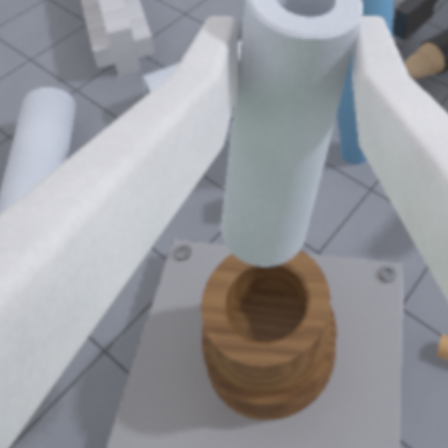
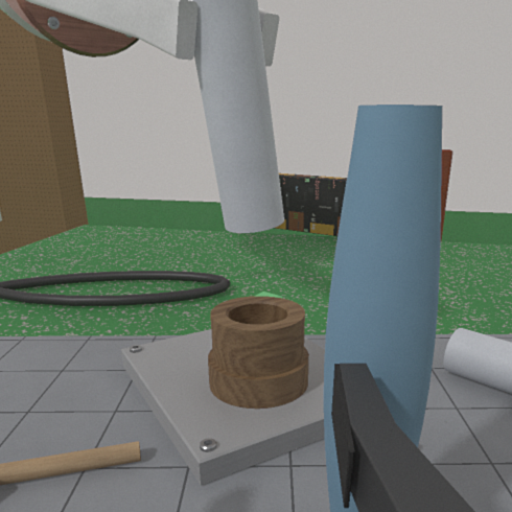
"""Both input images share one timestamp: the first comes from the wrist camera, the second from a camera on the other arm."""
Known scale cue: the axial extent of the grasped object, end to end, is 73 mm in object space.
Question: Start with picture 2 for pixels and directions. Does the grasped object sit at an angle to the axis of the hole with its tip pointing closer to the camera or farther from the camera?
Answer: farther
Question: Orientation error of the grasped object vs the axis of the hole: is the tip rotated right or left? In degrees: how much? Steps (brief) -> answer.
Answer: Tip at [254, 223]
50 mm back along its center line: [230, 65]
If it were straight, that would be at [251, 64]
The difference has a component of 20.8 px left
At about 3.23 px/mm, that's 20.8 / 3.23 = 6.4 mm
Its upper end leans asin(6.4 / 50) = 7° that way, so its tip points right
=> 7° right
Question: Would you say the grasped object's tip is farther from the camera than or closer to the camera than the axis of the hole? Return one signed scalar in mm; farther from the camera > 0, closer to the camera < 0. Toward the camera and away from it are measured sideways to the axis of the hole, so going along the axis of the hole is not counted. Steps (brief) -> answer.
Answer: Picture 2: tip at [254, 223], hole at [258, 311]
Picture 1: tip at [264, 227], hole at [266, 299]
Let g be the gap along the axis, d the offset away from picture 2's camera, and s the offset to the right in picture 2
s ≈ -0.7 mm
In picture 2 it looks 31.4 mm out along the axis: 0.93 g + 0.37 d = 31.4
In picture 1 it looks 16.5 mm out along the axis: 0.47 g - 0.64 d + 0.61 s = 16.5
Solving: g = 34.3 mm, d = -1.3 mm
=> -1.3
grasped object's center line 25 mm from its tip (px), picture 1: [275, 164]
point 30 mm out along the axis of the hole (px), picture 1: [259, 239]
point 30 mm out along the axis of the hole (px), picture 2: [256, 234]
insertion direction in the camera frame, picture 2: [-0.01, 0.92, 0.38]
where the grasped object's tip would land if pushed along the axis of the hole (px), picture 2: [256, 313]
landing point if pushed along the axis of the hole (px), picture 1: [270, 297]
